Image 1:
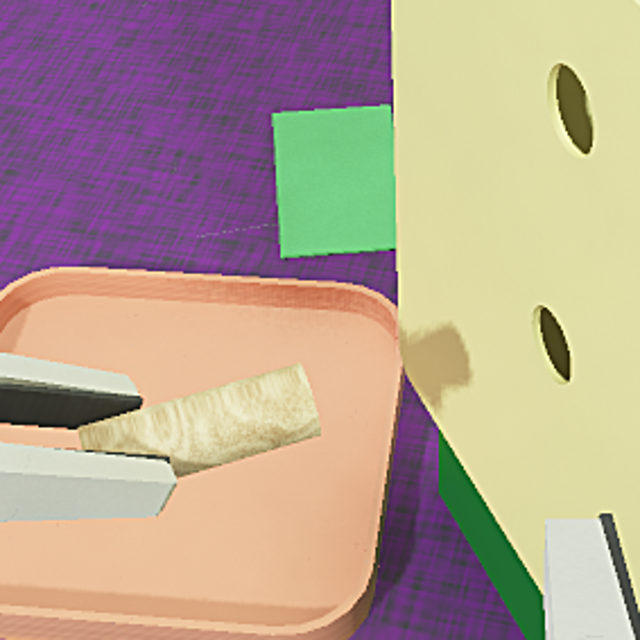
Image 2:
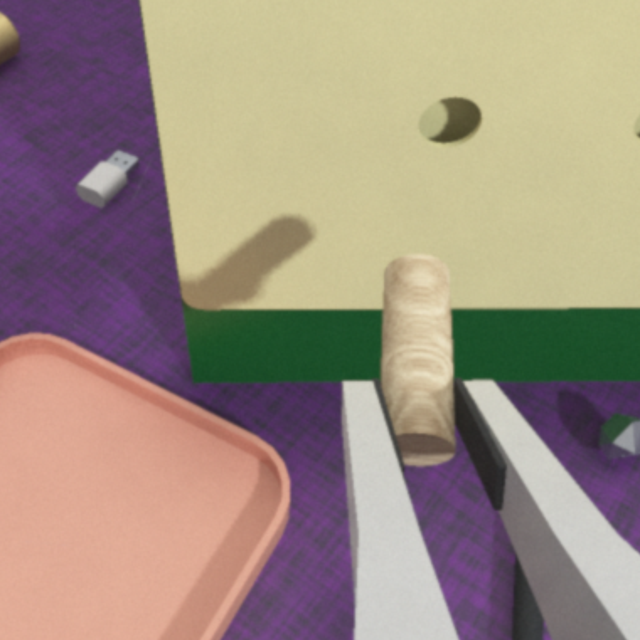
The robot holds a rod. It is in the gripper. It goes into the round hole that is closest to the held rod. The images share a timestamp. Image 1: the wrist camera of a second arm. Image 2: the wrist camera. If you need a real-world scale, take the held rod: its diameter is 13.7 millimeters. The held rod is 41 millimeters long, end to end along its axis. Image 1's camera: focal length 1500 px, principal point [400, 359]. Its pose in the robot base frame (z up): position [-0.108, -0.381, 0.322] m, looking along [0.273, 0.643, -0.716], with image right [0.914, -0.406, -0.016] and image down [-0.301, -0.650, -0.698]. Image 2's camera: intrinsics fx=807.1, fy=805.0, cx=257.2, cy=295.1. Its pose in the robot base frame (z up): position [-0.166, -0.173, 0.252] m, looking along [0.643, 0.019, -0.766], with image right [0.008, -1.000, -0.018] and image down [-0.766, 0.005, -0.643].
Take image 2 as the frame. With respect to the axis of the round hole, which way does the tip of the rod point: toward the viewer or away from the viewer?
toward
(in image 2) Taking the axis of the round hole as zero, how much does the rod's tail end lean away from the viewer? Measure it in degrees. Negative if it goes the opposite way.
2
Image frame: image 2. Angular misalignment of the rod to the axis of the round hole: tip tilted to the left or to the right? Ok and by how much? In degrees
right, 7°
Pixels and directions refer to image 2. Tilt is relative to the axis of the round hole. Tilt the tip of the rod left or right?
Left
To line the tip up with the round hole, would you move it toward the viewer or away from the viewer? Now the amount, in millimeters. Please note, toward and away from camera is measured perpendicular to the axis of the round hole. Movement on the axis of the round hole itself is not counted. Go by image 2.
toward, 3.3 mm
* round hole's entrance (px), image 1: [551, 345]
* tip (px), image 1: [310, 399]
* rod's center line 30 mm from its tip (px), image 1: [149, 446]
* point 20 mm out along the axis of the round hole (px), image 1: [451, 379]
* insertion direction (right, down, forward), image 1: [0.91, -0.30, 0.27]
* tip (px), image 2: [416, 274]
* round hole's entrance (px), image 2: [450, 123]
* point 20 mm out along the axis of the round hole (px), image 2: [462, 178]
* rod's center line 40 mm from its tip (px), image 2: [417, 445]
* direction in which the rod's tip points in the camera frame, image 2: [0.11, -0.81, 0.58]
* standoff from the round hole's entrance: 42.5 mm
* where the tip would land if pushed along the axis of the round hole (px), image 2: [396, 146]
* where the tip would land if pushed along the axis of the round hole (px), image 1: [519, 329]
